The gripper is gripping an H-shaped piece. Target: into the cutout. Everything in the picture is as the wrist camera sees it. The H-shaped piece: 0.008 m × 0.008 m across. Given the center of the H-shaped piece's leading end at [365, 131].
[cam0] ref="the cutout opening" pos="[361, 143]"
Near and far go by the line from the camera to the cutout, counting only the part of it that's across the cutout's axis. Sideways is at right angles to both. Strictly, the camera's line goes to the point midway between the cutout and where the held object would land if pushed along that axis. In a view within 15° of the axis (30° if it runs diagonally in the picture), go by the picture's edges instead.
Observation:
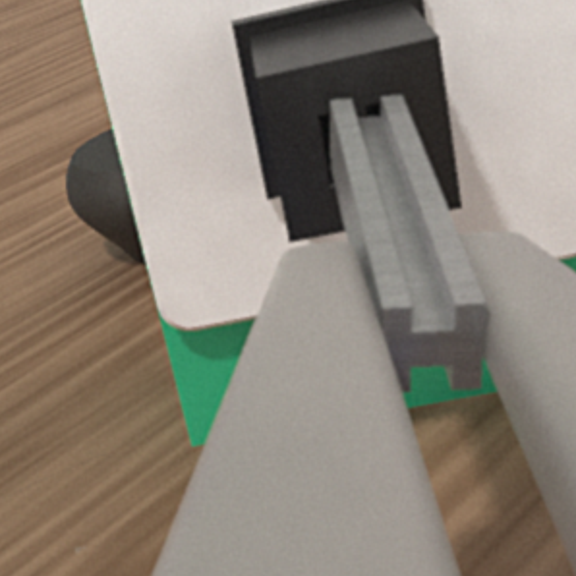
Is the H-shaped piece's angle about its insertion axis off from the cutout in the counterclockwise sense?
No.
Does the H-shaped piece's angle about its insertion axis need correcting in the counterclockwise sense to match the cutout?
Yes.
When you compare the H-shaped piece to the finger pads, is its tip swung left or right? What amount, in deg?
Right, 1°
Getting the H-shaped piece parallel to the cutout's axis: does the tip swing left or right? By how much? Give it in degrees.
Left, 3°
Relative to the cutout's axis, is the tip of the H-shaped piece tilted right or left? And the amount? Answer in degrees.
Right, 3°
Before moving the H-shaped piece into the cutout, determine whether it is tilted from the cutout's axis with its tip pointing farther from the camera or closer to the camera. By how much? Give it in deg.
Closer, 4°
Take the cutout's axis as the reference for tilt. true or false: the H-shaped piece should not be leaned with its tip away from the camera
false
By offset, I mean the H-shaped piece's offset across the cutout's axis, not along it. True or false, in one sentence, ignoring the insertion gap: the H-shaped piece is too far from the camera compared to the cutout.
False, it is not too far from the camera.
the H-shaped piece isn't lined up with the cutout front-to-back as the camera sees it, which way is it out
forward, toward the camera
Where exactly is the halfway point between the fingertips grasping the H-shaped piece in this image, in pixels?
[400, 258]
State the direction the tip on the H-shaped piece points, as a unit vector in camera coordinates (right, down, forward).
[0.07, -0.50, 0.86]
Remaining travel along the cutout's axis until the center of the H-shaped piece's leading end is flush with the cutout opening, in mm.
7 mm
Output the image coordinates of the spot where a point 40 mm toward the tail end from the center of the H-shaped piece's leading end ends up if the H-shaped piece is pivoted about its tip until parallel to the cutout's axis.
[423, 258]
